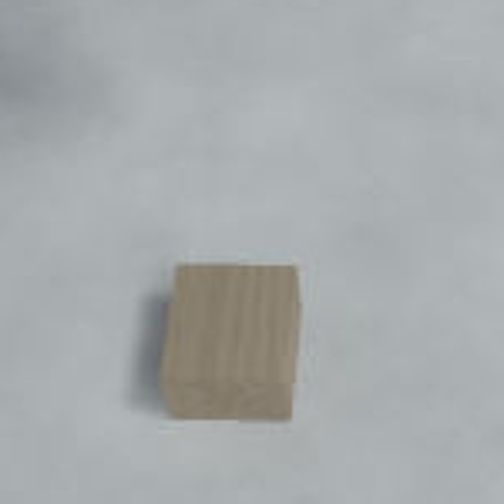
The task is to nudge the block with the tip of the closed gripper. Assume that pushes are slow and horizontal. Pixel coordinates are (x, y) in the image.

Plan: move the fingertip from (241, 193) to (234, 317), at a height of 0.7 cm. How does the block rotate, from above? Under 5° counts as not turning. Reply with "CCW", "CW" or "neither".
neither
